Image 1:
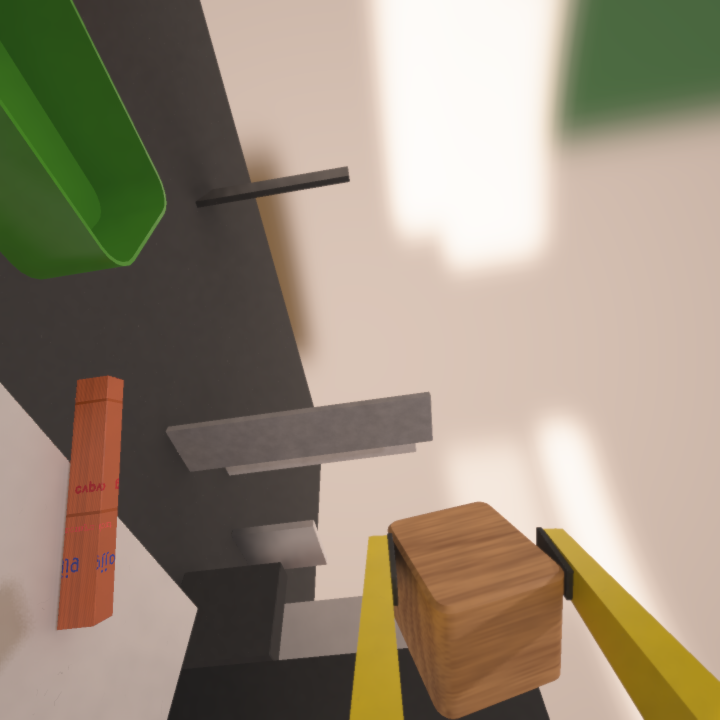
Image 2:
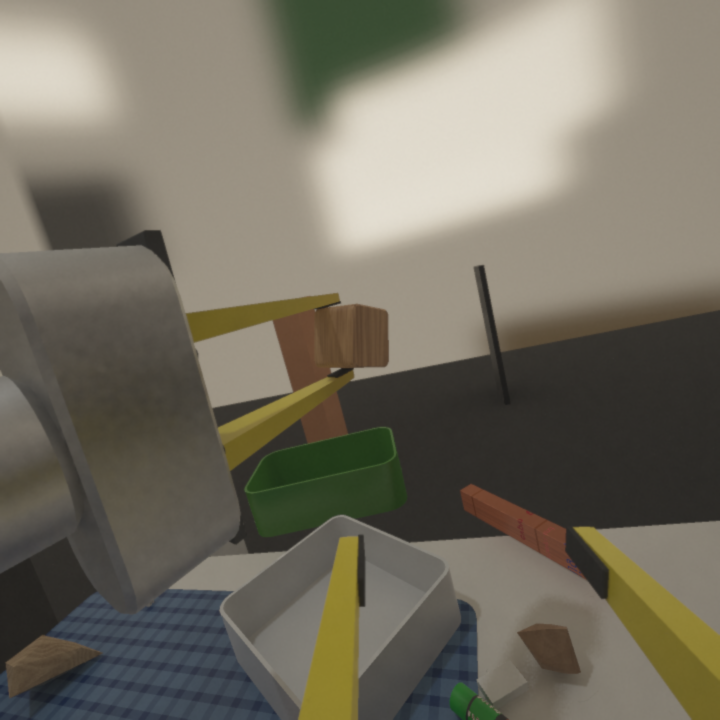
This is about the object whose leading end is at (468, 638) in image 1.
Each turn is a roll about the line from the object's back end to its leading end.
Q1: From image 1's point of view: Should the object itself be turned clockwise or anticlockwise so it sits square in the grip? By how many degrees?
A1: Clockwise, 17°

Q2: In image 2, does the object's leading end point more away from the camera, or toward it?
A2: Toward

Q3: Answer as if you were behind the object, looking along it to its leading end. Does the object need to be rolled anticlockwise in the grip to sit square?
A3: No

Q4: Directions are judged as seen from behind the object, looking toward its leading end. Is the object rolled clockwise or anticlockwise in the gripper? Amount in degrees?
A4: Anticlockwise, 17°
